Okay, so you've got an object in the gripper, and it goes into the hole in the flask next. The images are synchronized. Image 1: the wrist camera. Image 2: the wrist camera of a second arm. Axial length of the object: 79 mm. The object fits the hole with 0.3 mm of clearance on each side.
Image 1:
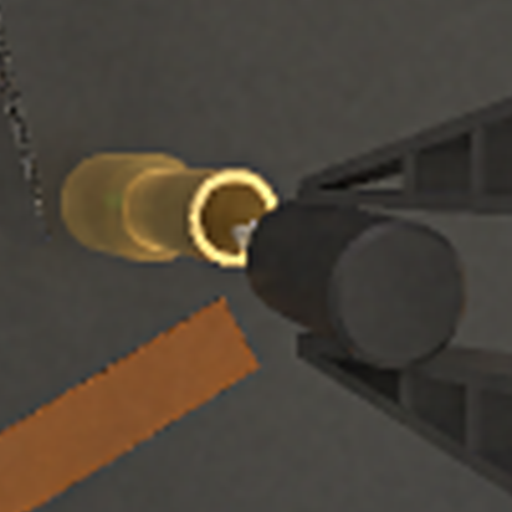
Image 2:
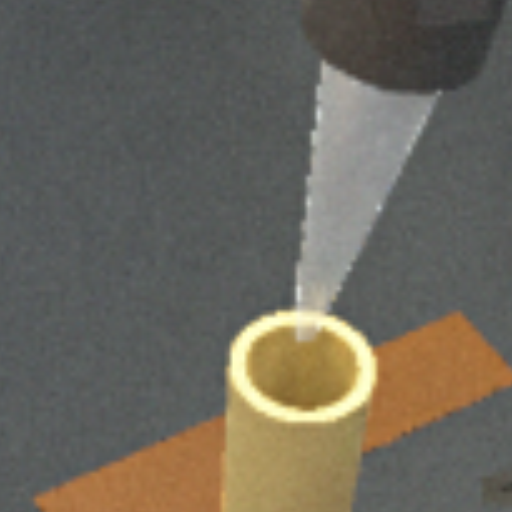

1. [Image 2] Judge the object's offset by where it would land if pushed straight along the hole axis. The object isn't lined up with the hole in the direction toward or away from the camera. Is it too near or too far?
Too far

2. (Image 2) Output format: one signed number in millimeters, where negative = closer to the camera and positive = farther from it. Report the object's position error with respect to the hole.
2.5

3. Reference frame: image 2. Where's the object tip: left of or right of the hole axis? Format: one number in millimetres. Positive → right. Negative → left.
-0.3

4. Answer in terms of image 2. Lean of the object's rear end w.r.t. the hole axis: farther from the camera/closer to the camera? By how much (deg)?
farther, 3 deg

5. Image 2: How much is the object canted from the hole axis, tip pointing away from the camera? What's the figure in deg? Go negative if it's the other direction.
-3

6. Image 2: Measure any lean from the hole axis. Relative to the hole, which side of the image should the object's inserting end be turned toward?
Right
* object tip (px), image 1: [239, 233]
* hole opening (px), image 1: [234, 217]
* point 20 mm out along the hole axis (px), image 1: [281, 223]
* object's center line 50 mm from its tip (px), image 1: [327, 267]
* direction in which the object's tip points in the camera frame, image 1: [-0.14, -0.04, 0.99]
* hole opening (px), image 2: [302, 365]
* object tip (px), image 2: [303, 334]
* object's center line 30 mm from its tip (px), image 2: [370, 111]
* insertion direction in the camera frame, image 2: [-0.06, 0.62, 0.78]
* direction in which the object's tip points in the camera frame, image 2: [-0.19, 0.64, 0.74]
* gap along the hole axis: 2.2 mm
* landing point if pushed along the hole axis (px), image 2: [301, 348]
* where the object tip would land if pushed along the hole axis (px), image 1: [234, 232]

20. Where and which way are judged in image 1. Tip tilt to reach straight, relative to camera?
7° toward the camera.

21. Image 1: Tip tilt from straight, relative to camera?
7° away from the camera.
